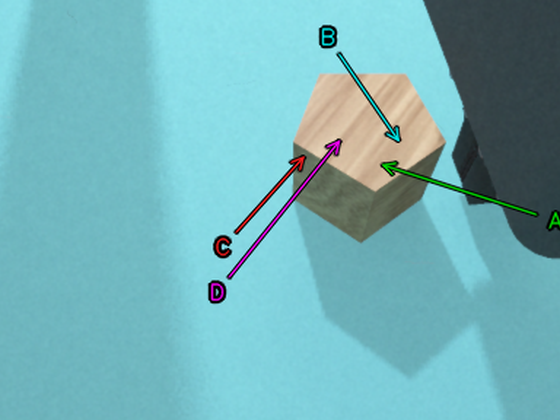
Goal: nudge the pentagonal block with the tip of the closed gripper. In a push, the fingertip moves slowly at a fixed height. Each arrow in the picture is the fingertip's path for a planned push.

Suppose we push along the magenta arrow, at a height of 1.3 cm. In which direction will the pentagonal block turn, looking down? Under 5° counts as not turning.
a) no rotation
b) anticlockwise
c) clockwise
c
